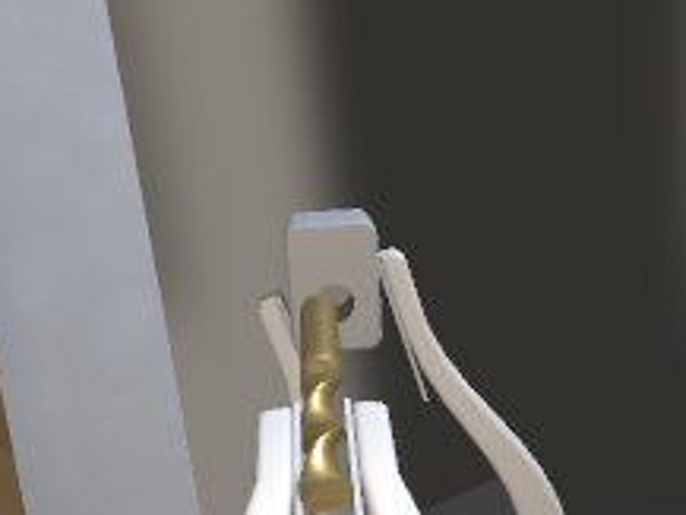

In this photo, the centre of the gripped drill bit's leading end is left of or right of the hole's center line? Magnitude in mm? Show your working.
Leading end at (318, 311), hole at (334, 303)
Gap along the axis ≈ 10.4 mm
Pushed straight in, it lands at (317, 301)
Its miss has a component of 16.7 px left
Scale that way ≈ 4.98 px/mm
Offset = 16.7 / 4.98 = 3.4 mm
Answer: 3.4 mm left
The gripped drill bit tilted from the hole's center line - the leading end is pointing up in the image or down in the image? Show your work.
Leading end at (318, 311)
50 mm back along its center line: (323, 423)
If it were straight, that would be at (322, 380)
The difference has a component of 43.6 px down in the image
At about 6.85 px/mm, that's 43.6 / 6.85 = 6.4 mm
Its back end leans asin(6.4 / 50) = 7° that way, so its leading end points up in the image
Answer: up
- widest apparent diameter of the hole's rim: 40 px
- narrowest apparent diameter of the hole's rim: 39 px
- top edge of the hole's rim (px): (334, 283)
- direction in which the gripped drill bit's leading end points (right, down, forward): [-0.04, -0.47, 0.88]
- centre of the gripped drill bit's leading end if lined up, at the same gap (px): (336, 313)
